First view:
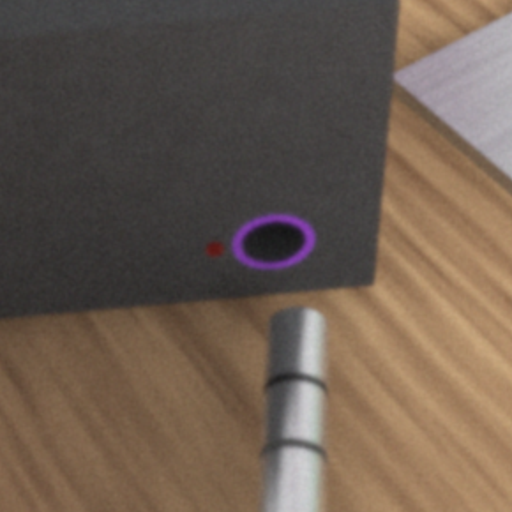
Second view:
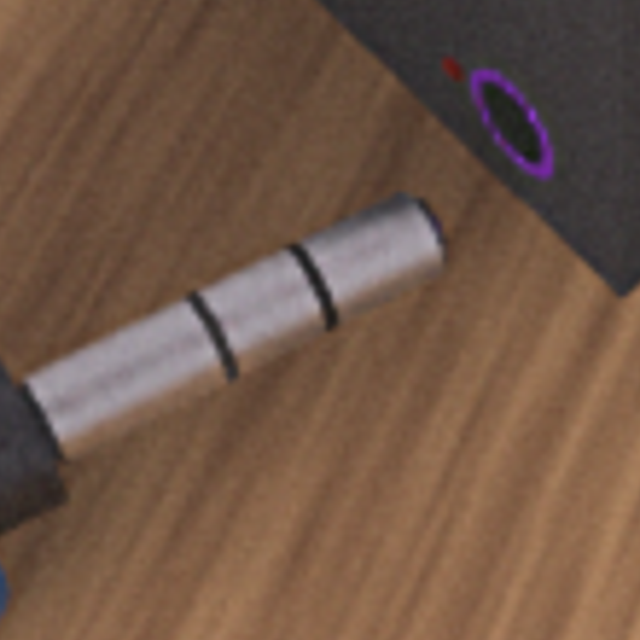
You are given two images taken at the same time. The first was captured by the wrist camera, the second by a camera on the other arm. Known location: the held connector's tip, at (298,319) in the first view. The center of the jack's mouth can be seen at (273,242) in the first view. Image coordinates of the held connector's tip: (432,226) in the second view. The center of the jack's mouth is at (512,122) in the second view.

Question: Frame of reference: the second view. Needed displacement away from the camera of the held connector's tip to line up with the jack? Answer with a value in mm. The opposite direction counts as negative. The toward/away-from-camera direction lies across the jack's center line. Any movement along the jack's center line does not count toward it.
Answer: -1.5
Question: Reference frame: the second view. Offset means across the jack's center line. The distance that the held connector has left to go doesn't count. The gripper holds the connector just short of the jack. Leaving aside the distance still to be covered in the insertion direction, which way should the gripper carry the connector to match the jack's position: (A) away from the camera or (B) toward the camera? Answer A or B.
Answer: B
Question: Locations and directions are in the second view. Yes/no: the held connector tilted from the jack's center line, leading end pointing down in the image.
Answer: Yes
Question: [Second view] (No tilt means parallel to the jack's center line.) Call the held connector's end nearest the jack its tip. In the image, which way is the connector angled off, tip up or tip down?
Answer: Tip down
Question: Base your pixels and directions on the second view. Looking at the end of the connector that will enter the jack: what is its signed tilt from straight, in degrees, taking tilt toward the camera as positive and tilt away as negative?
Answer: 3°
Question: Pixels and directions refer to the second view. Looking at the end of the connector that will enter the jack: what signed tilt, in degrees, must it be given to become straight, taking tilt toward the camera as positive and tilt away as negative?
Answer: -3°
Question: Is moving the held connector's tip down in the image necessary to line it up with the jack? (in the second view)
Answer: No
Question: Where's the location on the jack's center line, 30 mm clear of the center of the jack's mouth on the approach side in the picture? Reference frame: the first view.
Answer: (310,492)
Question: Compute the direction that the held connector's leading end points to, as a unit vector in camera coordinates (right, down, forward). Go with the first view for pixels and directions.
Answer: [0.09, -0.74, 0.66]
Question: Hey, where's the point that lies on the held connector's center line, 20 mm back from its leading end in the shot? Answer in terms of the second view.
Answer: (169,358)
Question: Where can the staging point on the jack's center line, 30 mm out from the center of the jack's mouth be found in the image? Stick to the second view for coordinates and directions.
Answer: (156,371)
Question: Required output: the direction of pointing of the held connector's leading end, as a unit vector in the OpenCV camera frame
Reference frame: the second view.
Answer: [0.86, -0.43, 0.28]
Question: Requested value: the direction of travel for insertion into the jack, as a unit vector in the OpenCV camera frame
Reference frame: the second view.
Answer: [0.77, -0.55, 0.33]
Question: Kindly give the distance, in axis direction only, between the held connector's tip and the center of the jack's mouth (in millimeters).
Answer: 8.6
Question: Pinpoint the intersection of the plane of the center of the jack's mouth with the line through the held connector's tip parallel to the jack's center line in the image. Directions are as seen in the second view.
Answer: (528,158)
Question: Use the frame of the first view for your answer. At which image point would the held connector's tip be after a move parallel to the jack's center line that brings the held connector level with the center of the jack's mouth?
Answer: (288,256)
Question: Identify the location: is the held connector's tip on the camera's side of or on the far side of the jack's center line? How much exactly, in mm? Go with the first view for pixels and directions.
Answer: 2.7 mm to the far side
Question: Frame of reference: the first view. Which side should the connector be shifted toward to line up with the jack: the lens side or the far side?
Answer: the lens side
